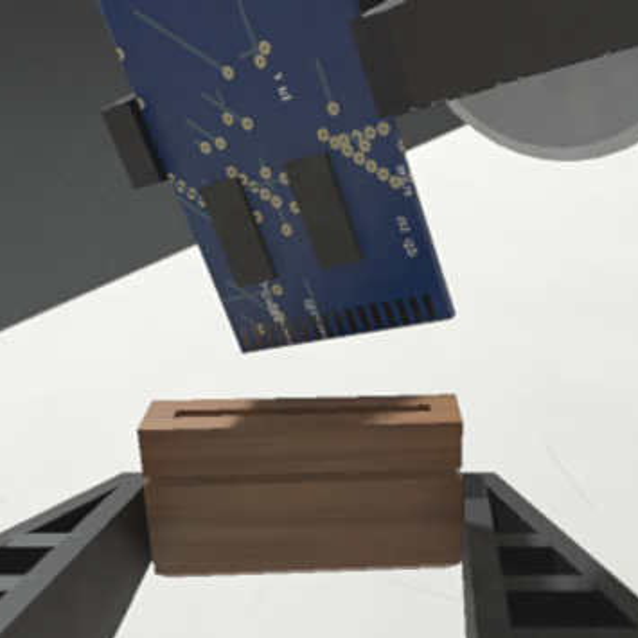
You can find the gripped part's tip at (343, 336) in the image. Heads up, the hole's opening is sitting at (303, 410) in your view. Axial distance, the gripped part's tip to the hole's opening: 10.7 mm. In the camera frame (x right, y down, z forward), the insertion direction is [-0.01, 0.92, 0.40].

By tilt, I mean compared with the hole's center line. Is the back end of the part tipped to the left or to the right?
left

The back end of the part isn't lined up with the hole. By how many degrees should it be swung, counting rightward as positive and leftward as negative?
+18°

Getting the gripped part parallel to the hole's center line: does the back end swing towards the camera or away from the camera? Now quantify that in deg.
towards, 2 degrees

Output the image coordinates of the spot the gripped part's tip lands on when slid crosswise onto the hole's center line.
(300, 337)

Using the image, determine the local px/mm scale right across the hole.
7.2

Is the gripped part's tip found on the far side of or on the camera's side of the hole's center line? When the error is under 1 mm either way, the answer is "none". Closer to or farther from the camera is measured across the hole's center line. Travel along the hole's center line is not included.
none

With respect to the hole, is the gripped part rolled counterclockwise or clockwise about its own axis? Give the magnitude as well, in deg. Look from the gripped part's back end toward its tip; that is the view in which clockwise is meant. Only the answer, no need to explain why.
clockwise, 29 degrees

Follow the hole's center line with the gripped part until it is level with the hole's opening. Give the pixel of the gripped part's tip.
(345, 408)

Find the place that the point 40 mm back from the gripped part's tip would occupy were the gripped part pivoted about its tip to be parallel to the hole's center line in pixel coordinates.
(332, 18)

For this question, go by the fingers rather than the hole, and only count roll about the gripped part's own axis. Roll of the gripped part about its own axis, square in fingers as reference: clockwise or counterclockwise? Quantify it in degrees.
0 degrees

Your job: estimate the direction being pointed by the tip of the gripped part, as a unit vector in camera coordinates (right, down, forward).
[0.30, 0.88, 0.38]
